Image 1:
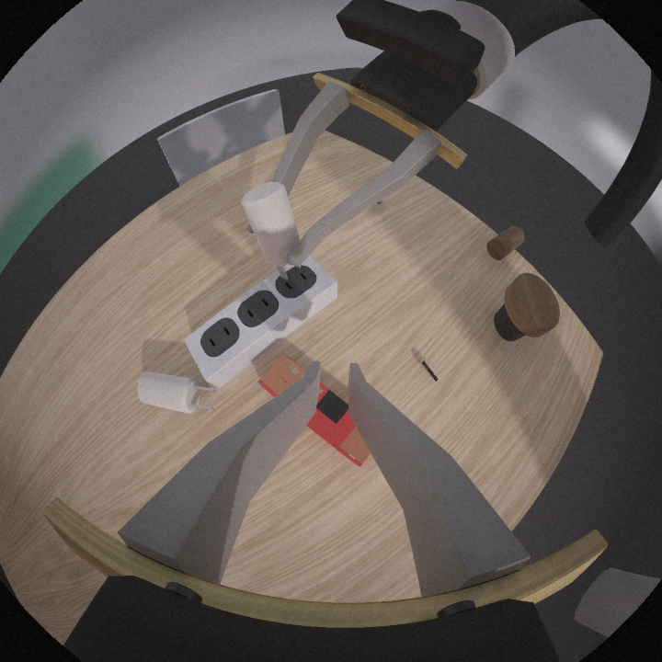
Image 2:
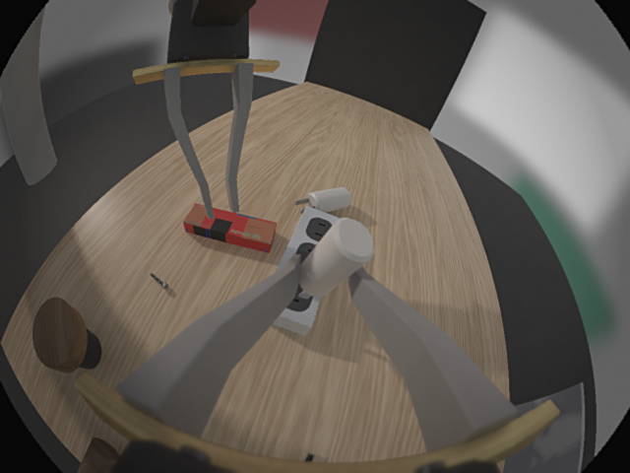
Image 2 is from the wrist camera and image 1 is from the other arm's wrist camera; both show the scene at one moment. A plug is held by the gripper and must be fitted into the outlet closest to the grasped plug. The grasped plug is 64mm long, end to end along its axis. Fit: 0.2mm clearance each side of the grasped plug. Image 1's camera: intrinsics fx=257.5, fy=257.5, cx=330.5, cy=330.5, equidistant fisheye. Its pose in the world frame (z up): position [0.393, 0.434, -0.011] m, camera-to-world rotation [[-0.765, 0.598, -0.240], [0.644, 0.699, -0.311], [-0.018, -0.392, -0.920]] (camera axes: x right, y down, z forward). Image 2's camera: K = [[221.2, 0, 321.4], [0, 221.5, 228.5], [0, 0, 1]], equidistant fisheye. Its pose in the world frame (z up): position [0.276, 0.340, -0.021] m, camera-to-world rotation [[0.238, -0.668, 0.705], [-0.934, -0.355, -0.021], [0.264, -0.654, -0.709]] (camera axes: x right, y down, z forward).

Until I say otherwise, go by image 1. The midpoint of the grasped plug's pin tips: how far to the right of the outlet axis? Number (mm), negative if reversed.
-1.8
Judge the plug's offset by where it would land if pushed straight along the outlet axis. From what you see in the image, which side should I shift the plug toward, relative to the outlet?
The right
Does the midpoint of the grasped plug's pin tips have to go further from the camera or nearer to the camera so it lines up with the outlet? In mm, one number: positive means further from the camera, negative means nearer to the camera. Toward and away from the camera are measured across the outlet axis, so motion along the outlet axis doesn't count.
-2.8
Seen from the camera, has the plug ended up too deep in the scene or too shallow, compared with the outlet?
Too deep
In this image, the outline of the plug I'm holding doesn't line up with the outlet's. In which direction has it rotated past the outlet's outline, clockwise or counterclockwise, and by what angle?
Counterclockwise, 12°.
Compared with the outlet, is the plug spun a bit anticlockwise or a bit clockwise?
anticlockwise
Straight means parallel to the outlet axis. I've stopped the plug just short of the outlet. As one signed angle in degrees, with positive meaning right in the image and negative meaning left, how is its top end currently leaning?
-4°
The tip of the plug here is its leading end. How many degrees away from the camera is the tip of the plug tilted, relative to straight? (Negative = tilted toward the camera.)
-10°
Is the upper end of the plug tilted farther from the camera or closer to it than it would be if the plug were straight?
farther
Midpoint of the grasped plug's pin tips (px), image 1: x=291, y=272
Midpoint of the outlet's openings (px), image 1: x=295, y=280
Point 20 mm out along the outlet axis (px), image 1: x=291, y=263
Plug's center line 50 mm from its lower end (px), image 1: x=269, y=211
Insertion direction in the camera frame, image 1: [0.02, 0.39, 0.92]
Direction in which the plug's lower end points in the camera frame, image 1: [0.14, 0.52, 0.84]
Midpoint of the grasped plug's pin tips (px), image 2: x=303, y=288
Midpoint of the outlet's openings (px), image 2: x=297, y=292
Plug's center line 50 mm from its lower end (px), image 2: x=341, y=252
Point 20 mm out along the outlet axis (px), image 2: x=302, y=278
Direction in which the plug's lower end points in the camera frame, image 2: [-0.44, 0.57, 0.69]
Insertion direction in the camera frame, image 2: [-0.26, 0.65, 0.71]
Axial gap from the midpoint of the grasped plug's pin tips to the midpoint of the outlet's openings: 7.5 mm
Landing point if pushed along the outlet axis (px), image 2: x=301, y=293
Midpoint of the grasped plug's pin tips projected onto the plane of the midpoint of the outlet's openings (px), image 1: x=292, y=278
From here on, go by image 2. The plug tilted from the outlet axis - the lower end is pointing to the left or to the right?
Left
